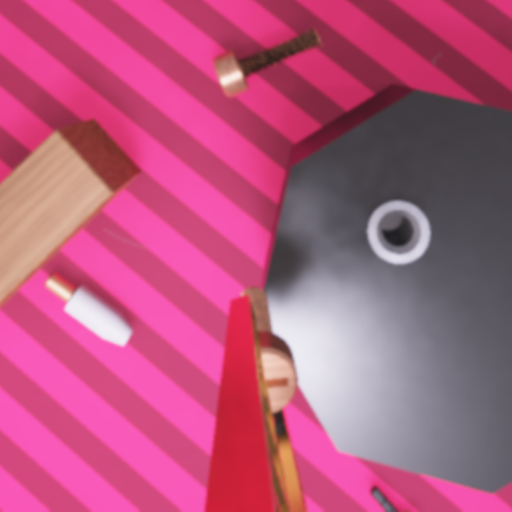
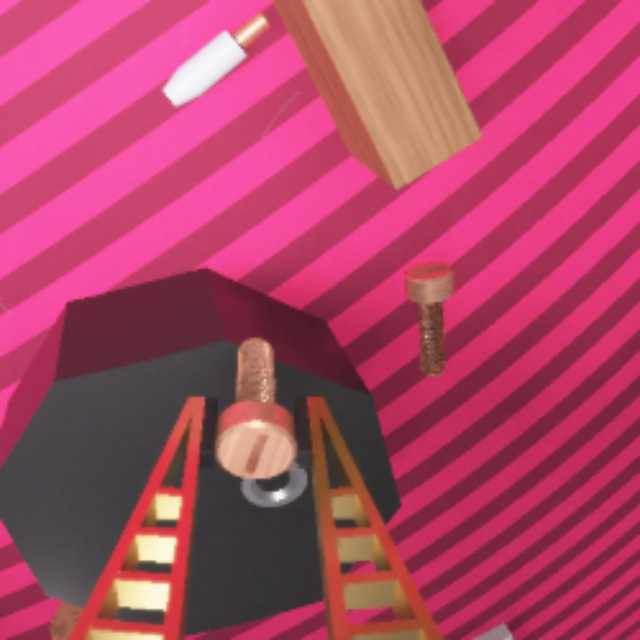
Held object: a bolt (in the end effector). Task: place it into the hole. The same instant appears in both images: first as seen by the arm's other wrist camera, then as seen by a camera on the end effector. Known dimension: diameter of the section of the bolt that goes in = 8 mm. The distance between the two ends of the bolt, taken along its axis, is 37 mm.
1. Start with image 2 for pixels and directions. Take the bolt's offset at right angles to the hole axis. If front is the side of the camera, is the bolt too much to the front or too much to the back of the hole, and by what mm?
Too much to the front, 43.6 mm.
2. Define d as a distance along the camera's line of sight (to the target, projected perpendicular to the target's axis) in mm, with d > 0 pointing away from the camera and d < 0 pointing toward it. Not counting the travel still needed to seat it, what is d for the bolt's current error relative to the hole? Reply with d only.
-43.6
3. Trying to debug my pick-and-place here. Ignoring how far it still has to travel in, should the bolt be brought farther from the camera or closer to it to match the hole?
Farther
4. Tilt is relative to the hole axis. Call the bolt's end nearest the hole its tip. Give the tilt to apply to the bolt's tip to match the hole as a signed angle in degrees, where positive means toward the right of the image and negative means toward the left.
-10.4°
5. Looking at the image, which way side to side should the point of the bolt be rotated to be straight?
Left
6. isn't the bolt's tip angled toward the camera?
yes
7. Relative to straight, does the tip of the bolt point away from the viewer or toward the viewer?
toward
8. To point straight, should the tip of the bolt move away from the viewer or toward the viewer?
away
